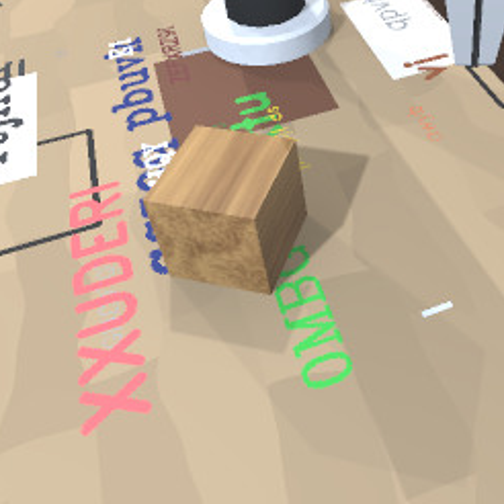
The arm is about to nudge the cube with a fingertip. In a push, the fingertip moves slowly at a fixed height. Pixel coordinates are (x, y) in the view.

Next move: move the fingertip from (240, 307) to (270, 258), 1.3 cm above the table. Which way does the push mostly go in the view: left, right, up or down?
up

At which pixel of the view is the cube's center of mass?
(232, 208)

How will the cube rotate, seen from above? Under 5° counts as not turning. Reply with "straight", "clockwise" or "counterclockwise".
counterclockwise
